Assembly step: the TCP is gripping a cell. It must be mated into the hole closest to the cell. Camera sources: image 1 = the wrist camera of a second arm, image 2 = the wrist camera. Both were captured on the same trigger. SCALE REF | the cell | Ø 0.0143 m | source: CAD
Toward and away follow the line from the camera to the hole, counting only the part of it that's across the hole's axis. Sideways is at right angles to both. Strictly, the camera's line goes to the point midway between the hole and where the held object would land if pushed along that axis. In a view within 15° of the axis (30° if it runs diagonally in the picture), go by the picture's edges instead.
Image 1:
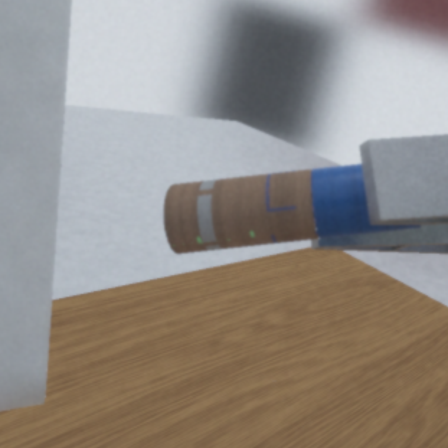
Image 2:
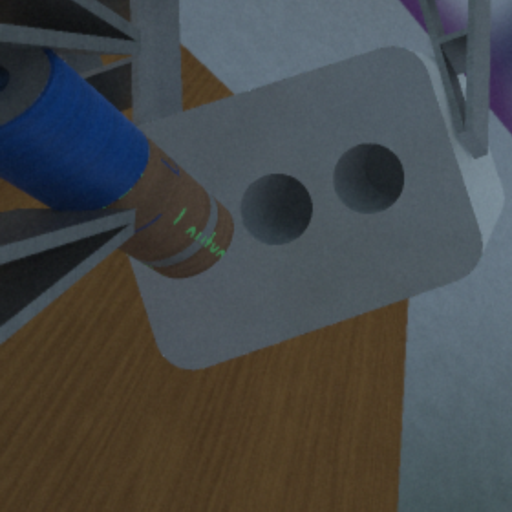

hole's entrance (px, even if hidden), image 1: [55, 189]
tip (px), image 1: [175, 218]
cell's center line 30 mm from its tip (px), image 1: [320, 203]
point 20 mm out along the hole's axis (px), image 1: [166, 190]
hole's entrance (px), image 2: [276, 209]
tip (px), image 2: [192, 238]
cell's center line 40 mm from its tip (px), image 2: [44, 128]
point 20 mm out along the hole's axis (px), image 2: [230, 228]
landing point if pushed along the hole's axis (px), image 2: [248, 216]
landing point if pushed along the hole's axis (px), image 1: [53, 221]
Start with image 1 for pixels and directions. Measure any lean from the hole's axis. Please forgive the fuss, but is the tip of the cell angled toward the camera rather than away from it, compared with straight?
No
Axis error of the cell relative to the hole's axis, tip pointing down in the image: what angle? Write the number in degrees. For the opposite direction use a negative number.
6
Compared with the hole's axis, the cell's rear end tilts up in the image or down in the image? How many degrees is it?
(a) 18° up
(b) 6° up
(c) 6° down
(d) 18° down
b
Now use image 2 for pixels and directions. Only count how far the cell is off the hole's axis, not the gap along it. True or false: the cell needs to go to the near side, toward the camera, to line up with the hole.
True
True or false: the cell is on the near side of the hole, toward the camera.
False
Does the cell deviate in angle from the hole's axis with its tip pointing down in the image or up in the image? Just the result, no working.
down
